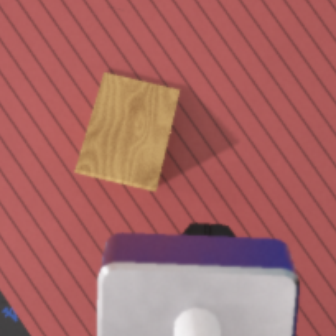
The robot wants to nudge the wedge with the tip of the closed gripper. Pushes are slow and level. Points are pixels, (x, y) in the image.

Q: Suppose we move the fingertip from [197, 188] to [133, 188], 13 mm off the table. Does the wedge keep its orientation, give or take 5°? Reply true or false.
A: false
